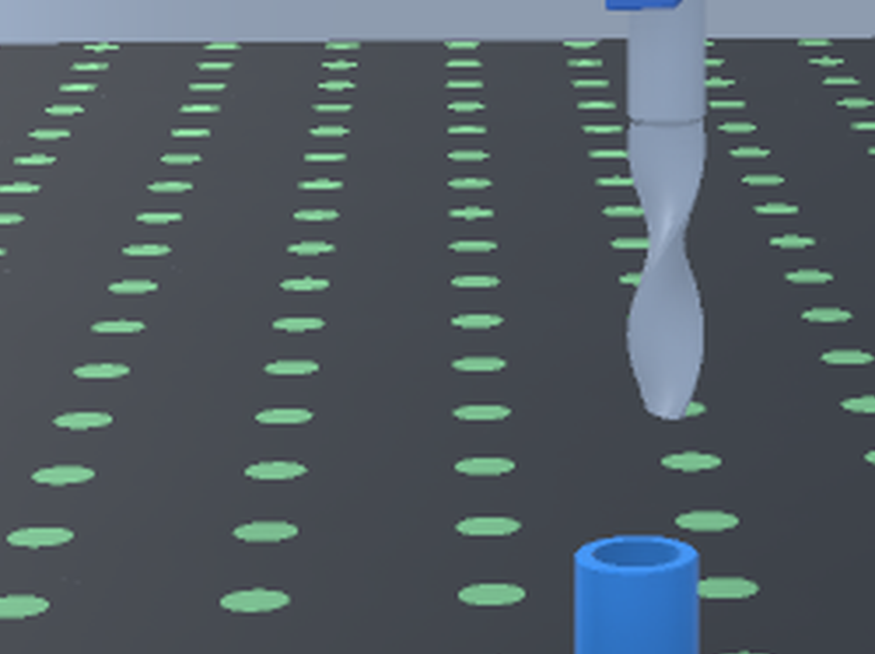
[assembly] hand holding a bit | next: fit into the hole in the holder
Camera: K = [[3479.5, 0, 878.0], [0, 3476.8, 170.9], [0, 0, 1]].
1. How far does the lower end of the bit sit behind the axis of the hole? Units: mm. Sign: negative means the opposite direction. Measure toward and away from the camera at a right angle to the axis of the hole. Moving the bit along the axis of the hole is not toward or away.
-0.7
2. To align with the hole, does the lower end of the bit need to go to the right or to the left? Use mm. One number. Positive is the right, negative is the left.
-4.5
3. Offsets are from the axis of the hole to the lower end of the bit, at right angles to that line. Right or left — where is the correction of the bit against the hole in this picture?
Left
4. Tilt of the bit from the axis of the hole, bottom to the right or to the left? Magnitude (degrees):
0°
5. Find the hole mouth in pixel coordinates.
(636, 553)
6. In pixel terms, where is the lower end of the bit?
(665, 409)
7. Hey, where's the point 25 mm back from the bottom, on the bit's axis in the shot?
(665, 255)
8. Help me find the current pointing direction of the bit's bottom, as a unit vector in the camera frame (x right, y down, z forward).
[-0.01, 0.98, 0.18]
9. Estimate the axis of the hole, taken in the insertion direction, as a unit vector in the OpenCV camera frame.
[-0.01, 0.98, 0.19]
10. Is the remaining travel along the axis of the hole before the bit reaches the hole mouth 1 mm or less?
No
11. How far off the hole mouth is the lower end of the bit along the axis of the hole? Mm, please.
23.8 mm
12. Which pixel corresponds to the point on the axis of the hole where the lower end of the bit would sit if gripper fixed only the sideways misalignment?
(636, 408)
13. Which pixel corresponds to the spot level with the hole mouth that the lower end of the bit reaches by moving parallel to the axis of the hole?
(665, 554)
